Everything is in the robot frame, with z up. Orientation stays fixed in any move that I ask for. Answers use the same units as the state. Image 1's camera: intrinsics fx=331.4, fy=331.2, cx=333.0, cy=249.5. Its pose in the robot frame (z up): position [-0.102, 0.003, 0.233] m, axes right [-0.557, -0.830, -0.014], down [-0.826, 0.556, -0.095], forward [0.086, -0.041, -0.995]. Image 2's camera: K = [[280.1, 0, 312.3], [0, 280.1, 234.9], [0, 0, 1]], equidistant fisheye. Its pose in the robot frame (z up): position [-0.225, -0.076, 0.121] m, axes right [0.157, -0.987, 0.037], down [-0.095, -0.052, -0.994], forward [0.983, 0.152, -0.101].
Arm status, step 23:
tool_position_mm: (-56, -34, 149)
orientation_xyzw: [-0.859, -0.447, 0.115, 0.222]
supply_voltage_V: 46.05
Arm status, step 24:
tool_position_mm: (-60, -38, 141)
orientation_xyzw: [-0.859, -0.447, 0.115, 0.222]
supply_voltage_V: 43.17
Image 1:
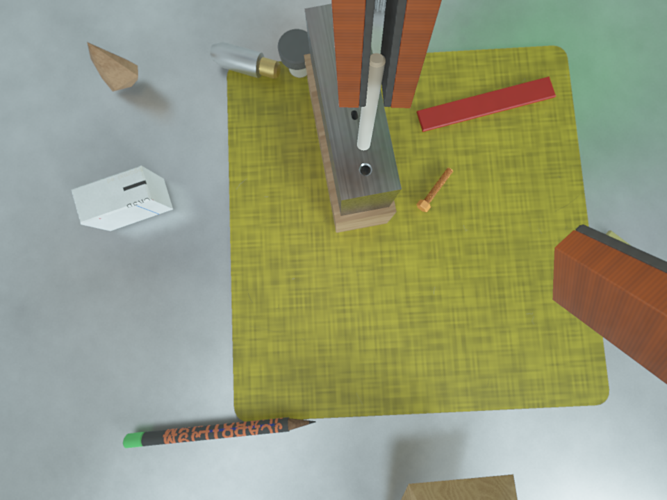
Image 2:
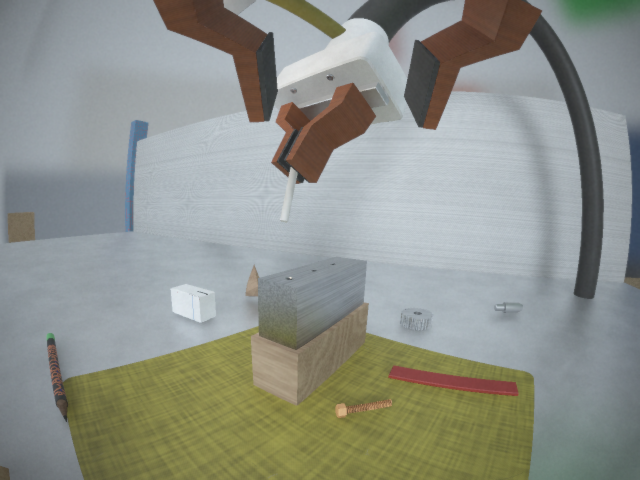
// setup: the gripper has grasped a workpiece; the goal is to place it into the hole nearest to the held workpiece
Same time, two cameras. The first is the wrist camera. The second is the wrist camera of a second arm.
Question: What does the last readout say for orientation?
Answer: [-0.859, -0.447, 0.115, 0.222]
